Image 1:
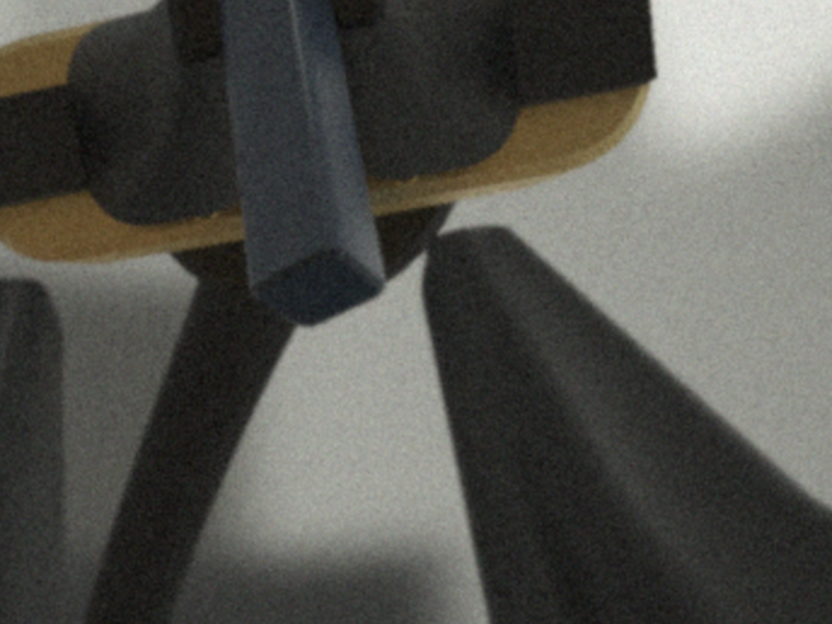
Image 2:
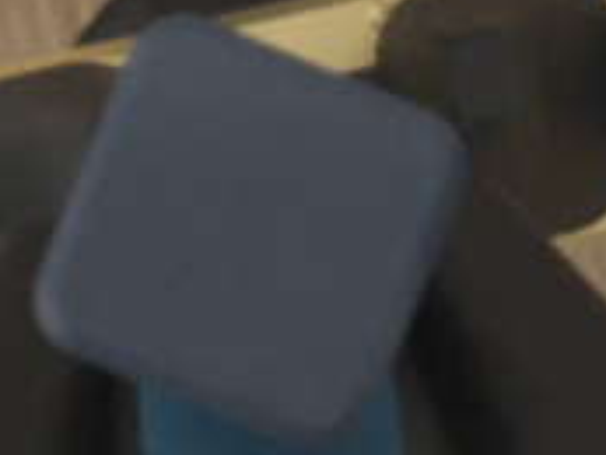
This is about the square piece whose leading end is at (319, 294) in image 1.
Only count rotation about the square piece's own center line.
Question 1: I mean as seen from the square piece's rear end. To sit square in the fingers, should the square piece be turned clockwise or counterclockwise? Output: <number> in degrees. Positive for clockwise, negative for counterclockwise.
-29
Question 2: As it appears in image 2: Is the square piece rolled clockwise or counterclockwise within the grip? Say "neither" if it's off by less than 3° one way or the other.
Clockwise
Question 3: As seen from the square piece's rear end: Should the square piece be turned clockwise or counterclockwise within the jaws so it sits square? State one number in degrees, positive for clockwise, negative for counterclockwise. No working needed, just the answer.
-29
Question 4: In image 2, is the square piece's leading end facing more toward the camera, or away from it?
Away
